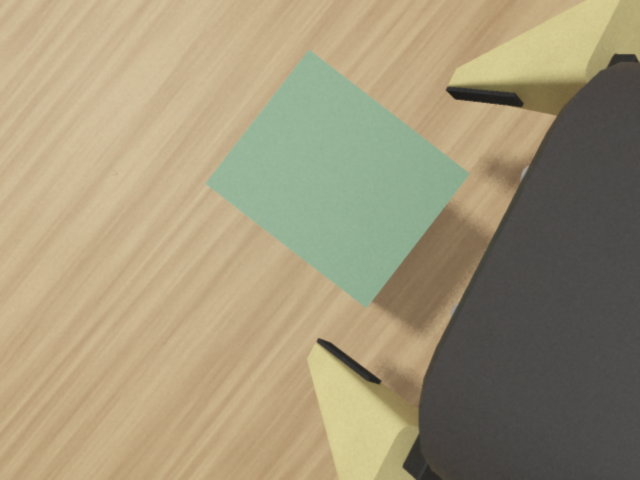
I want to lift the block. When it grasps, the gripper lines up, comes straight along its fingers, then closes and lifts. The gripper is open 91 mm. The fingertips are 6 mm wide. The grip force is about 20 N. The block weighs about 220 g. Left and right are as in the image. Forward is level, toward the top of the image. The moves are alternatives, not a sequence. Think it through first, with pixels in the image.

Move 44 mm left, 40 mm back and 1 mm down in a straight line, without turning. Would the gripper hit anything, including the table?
Path of the gripper's tip: [386, 217] to [255, 337]
Height above the table: 63 mm to 62 mm
After 19 mm, a finger hits the block at [403, 129].
Answer: Yes

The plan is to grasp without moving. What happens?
Open fingertips: [323, 339] and [449, 95]
Their height above the table: 63 mm
Way in: clear.
The fingers overlap it by 12 mm from their tips.
Width at the pads: 55 mm
Once gripped, the pads press on it about 5° from head-on.
Weight: about 220 g
Center of mass: [334, 189]
The pads can hold that.
Answer: It's held firmly, and lifts cleanly.
